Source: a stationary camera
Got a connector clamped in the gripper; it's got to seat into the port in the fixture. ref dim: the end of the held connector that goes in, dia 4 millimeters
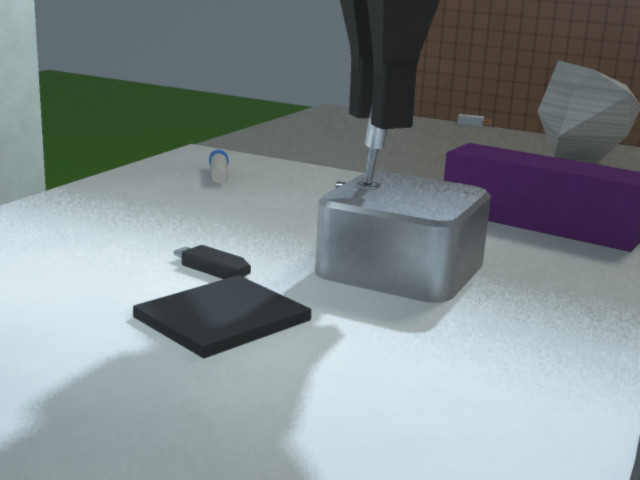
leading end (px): (367, 182)
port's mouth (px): (368, 183)
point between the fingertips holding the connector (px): (379, 120)
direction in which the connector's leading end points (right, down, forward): [-0.13, 0.83, 0.54]
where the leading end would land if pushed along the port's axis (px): (367, 183)
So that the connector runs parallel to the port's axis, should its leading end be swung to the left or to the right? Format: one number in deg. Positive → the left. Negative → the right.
-6.1
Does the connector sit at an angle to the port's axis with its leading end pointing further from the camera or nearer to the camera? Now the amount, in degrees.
13.5 degrees further
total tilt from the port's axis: 14.9 degrees
